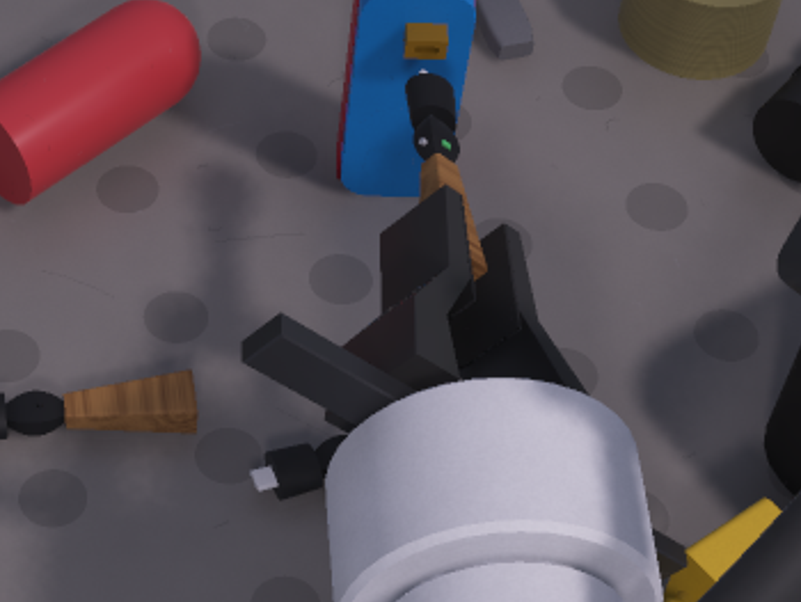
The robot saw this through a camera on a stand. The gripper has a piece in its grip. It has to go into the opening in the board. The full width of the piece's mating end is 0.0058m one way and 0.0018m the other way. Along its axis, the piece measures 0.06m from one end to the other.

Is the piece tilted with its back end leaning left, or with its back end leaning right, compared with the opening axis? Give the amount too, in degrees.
3 deg right
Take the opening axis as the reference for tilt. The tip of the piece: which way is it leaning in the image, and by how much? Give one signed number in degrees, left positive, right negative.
3°
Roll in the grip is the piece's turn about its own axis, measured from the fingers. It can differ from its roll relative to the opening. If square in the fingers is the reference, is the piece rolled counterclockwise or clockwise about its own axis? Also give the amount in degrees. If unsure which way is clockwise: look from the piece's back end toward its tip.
Unclear from this view: probably between 20 deg clockwise and 11 deg counterclockwise. I'd look again from closer, or from another side.
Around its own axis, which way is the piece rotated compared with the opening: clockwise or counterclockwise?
clockwise
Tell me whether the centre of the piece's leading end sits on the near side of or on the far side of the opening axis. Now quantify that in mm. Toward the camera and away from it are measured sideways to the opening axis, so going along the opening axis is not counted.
1.8 mm to the near side
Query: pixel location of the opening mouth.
[426, 50]
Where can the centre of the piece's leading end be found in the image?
[427, 76]
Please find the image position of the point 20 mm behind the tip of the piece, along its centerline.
[435, 137]
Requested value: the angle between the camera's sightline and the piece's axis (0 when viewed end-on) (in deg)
43
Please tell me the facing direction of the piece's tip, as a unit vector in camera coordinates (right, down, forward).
[-0.02, -0.81, 0.59]
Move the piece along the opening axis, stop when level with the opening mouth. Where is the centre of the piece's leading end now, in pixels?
[426, 44]
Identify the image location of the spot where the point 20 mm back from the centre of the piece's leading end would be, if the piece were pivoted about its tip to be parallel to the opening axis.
[430, 141]
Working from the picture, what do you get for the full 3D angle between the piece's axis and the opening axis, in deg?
5
